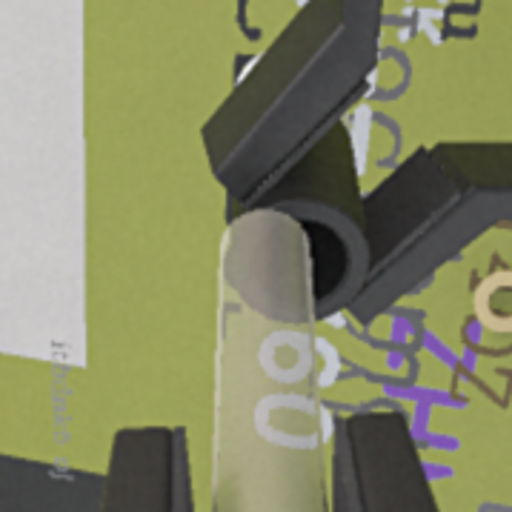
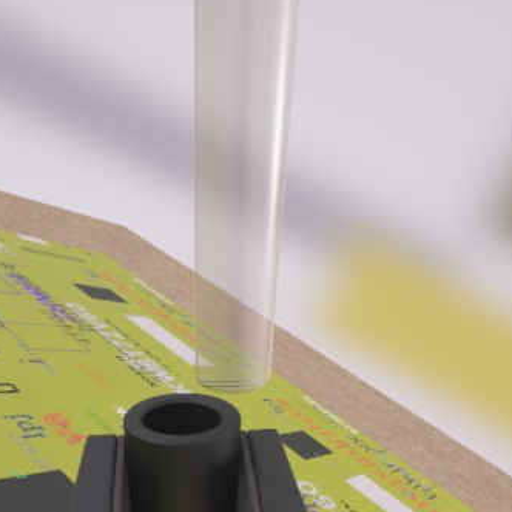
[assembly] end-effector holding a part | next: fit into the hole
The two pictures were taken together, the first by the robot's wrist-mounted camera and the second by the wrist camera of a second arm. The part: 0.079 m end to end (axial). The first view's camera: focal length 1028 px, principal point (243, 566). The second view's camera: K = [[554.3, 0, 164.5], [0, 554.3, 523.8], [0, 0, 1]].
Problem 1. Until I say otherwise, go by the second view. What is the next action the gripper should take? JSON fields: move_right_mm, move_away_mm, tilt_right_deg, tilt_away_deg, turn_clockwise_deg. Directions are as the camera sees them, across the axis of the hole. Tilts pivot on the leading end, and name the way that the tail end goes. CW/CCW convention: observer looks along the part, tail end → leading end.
{"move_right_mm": -9.5, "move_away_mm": -0.1, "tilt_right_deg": 0, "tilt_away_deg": 0, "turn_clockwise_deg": 0}
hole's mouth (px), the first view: (300, 266)
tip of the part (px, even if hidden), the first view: (264, 247)
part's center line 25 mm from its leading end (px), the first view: (266, 343)
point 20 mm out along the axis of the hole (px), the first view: (304, 337)
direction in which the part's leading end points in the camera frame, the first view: [0.00, -0.74, 0.68]
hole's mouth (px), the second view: (181, 415)
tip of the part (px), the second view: (232, 380)
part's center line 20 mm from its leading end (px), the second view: (236, 263)
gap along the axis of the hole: 6.9 mm
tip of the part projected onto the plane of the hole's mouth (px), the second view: (230, 415)
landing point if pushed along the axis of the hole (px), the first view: (263, 224)
